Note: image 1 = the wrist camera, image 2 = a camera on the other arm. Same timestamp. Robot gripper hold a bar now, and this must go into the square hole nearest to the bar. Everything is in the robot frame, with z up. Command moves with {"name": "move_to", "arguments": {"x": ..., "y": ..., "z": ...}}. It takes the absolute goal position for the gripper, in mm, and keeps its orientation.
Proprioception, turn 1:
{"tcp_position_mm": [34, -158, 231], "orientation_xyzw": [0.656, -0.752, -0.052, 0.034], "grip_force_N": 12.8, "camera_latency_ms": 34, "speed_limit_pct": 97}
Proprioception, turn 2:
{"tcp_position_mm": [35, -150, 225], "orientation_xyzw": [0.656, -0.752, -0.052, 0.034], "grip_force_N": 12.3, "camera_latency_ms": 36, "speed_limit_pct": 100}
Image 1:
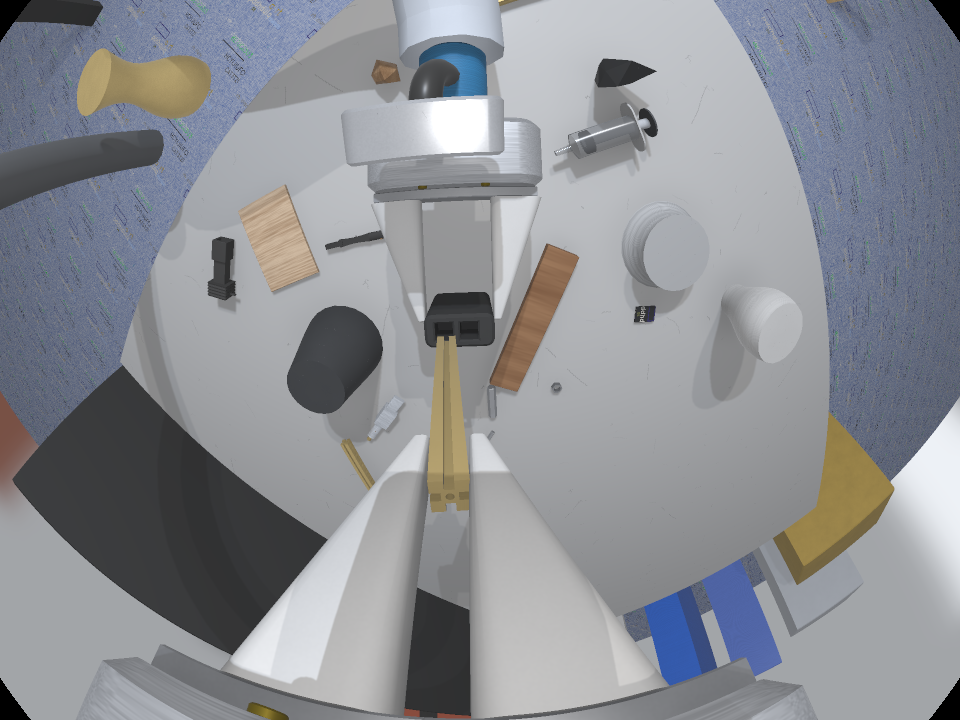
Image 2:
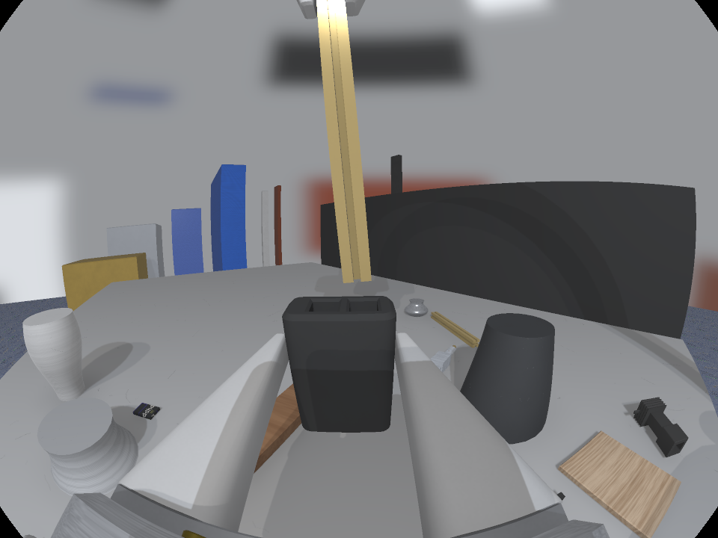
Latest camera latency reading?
36 ms

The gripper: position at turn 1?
[34, -158, 231]
